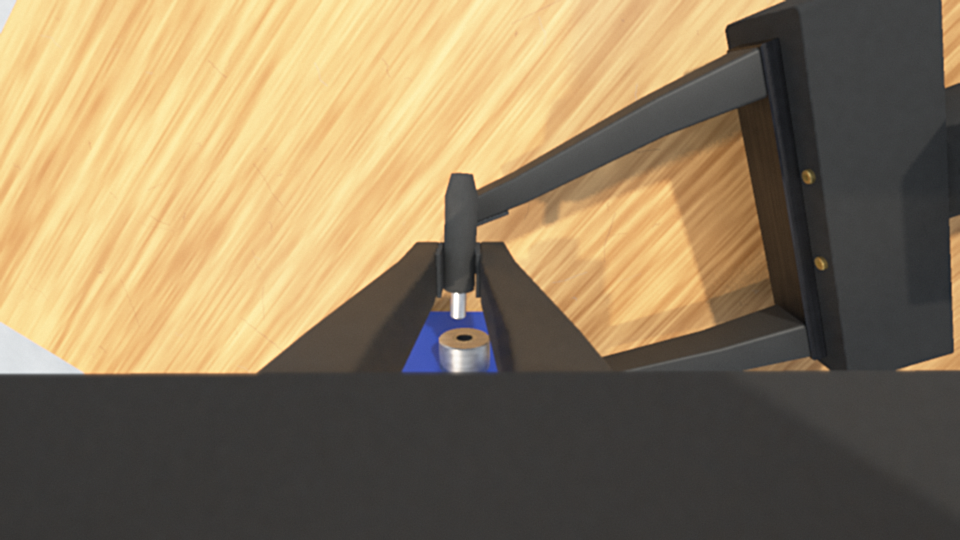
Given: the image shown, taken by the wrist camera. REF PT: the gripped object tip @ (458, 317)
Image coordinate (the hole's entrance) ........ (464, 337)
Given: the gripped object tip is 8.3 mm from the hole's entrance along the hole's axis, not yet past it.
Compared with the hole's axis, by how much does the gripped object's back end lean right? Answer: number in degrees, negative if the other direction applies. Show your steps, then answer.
Tip at (458, 317)
50 mm back along its center line: (462, 174)
If it were straight, that would be at (455, 173)
The difference has a component of 6.2 px right
At about 3.1 px/mm, that's 6.2 / 3.1 = 2.0 mm
Its back end leans asin(2.0 / 50) = 2° that way, so its tip points left
Answer: 2
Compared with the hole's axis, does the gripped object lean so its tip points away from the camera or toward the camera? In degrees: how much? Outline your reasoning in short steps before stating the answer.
If it were straight, the gripped object would be seen about 68° from end-on
It's seen about 66° from end-on
Its back end leans 68 - 66 = 2° toward the camera, so its tip points away from the camera
Answer: away, 2°
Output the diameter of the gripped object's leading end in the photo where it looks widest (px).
11 px
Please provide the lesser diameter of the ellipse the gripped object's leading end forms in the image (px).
4 px
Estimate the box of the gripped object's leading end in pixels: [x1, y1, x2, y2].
[452, 315, 463, 319]
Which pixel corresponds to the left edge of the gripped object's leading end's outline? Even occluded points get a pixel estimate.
(452, 317)
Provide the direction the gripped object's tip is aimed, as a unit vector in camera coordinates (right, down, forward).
[-0.04, 0.95, 0.30]
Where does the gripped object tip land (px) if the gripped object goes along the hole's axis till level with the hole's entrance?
(458, 338)
